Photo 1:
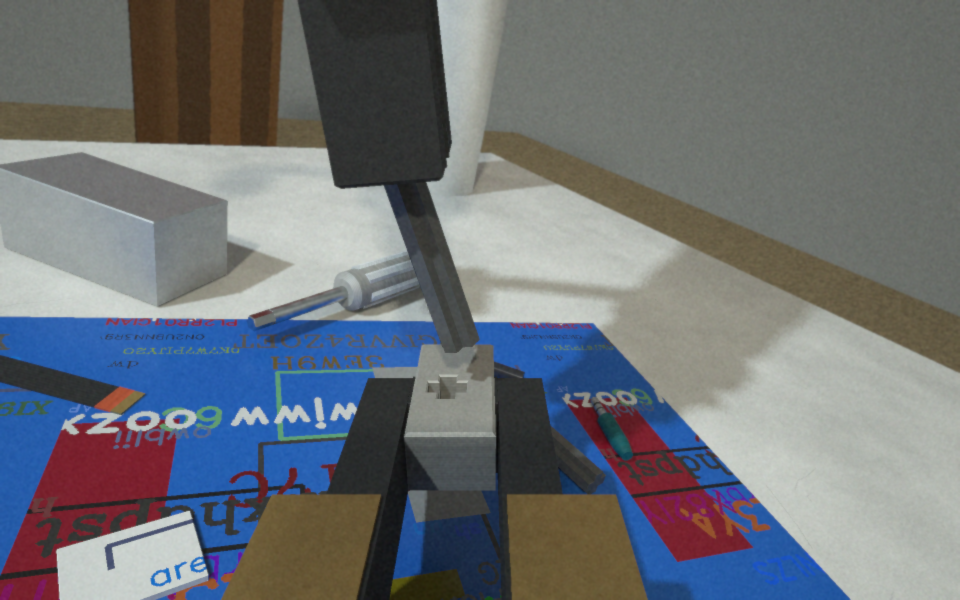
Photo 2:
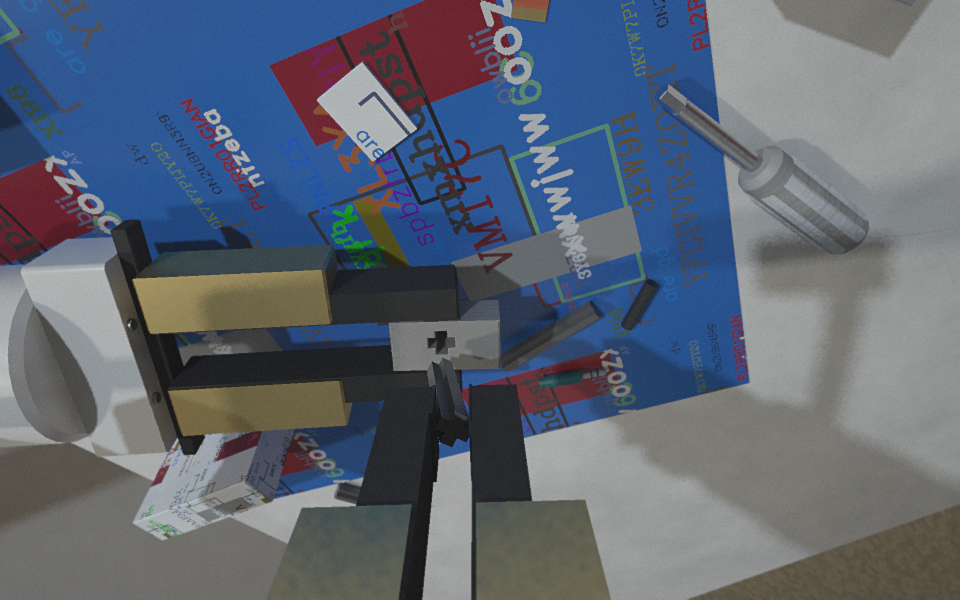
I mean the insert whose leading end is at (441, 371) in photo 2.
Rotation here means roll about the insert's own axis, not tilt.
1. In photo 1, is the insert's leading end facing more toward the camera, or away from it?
Away

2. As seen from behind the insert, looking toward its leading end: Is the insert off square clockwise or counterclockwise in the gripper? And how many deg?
Clockwise, 29°

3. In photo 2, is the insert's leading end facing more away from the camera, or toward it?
Away
